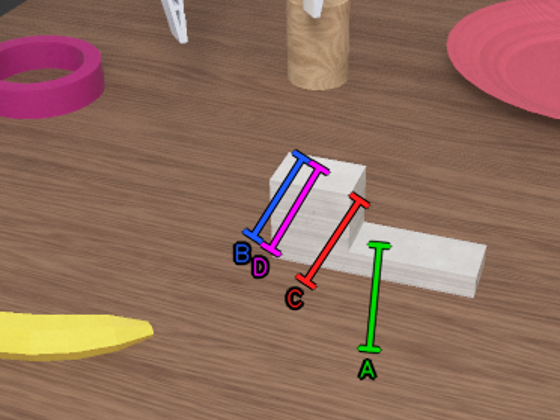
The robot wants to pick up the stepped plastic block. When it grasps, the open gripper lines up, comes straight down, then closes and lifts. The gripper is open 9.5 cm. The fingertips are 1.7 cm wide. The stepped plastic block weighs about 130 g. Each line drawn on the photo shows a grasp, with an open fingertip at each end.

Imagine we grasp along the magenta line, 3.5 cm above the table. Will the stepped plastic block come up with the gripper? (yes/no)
yes
